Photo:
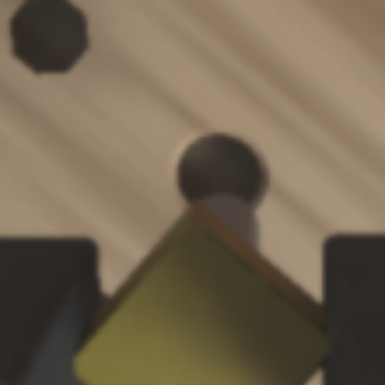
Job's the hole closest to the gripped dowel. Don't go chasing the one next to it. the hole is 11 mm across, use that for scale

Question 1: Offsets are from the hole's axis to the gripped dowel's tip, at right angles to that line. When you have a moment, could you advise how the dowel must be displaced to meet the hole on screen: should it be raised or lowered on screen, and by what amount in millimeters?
Raised, 1.9 mm
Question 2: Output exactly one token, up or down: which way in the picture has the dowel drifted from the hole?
down
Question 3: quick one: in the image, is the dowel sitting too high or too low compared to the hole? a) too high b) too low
b
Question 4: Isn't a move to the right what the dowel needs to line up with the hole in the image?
No
